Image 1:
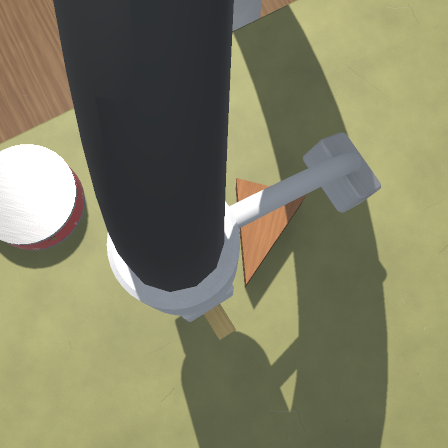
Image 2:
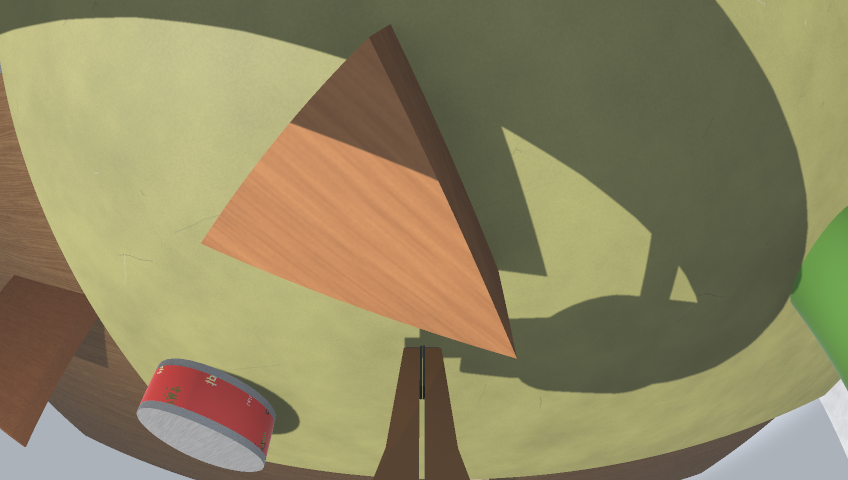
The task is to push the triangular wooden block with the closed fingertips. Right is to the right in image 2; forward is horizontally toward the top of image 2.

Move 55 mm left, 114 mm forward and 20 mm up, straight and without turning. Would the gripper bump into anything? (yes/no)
yes

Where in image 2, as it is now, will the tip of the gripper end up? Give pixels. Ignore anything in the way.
(155, 70)

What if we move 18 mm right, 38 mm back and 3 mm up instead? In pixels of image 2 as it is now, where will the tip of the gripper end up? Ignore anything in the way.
(461, 404)

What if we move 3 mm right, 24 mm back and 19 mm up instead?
(429, 423)
